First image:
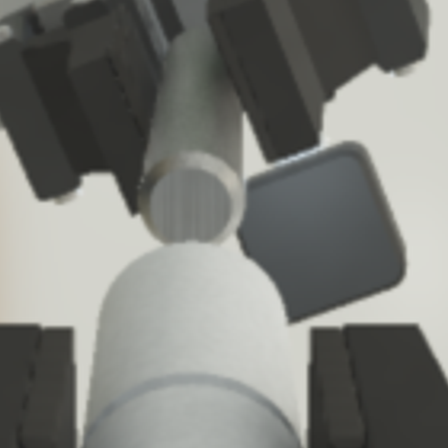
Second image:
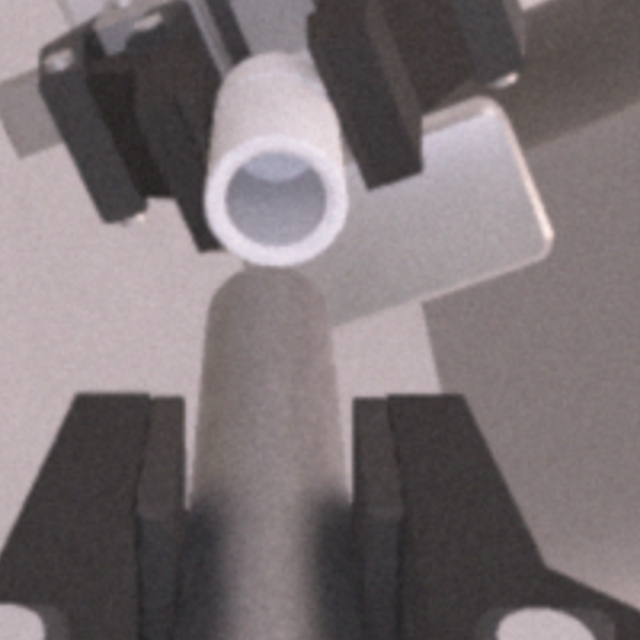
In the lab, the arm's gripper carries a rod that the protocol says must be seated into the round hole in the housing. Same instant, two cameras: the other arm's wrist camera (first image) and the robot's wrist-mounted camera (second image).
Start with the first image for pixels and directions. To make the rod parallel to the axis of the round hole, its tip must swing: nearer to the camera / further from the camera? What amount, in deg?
3° further
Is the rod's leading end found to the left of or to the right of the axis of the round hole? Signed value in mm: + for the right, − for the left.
-0.1
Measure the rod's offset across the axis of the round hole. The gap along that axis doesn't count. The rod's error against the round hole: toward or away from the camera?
Away
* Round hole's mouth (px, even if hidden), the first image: [191, 326]
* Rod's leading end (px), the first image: [190, 206]
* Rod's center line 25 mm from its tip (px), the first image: [196, 135]
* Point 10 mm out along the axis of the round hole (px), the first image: [191, 274]
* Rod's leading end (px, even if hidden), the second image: [268, 316]
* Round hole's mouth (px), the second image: [275, 203]
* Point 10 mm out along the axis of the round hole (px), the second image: [275, 241]
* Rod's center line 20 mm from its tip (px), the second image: [268, 424]
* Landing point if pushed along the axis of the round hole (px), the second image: [269, 192]
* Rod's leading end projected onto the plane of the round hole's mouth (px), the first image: [190, 342]
